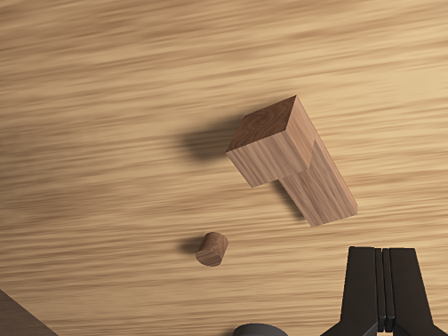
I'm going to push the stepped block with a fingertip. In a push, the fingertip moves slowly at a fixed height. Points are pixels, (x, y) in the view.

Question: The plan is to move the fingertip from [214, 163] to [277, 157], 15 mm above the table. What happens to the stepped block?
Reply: It slides along with almost no turn.
